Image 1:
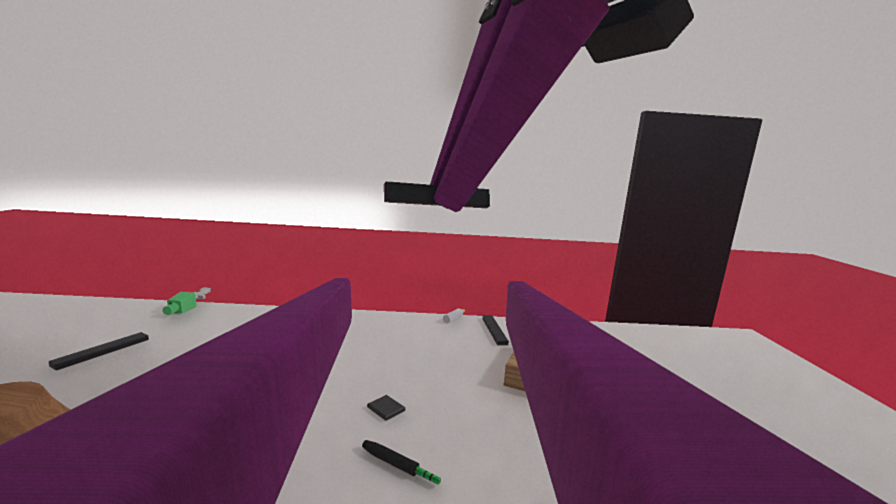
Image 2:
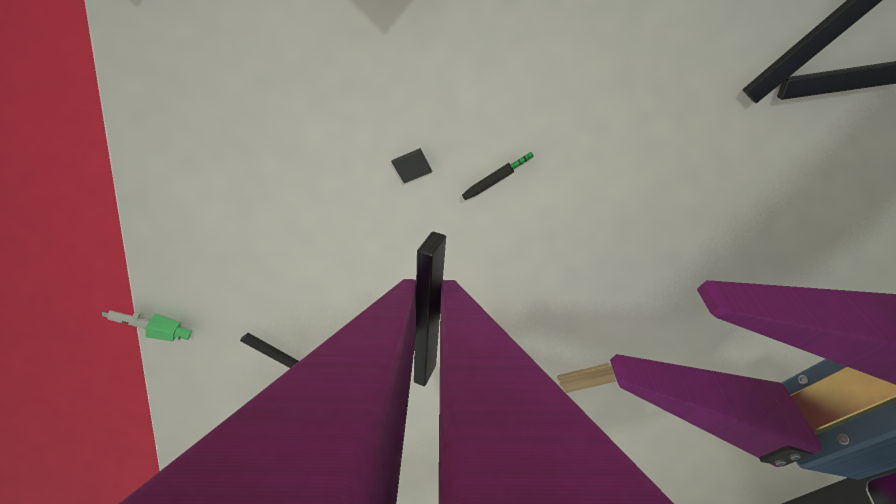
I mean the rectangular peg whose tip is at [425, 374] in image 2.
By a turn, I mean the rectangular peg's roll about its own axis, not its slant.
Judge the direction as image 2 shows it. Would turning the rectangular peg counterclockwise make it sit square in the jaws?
yes
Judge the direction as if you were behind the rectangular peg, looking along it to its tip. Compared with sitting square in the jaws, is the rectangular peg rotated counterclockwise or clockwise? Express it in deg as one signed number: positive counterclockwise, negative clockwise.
-22
